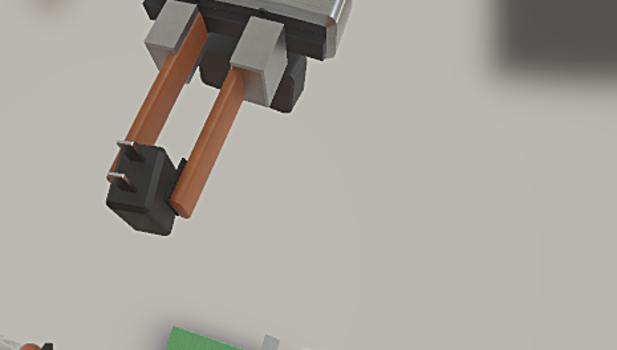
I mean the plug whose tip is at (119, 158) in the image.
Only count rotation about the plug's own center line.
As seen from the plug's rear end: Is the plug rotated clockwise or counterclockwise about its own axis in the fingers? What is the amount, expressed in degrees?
clockwise, 11 deg
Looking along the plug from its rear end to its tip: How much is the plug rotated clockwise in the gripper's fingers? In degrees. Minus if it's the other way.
11
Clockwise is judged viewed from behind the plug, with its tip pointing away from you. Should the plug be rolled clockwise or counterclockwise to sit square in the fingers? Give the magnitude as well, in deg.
counterclockwise, 11 deg
